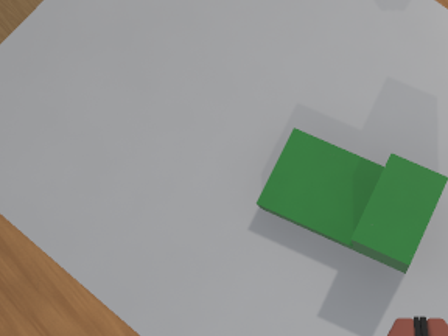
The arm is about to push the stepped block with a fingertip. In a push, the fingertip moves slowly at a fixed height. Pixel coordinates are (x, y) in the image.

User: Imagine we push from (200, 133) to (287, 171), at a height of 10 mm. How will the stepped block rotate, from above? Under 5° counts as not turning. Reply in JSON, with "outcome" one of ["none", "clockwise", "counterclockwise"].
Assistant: {"outcome": "none"}
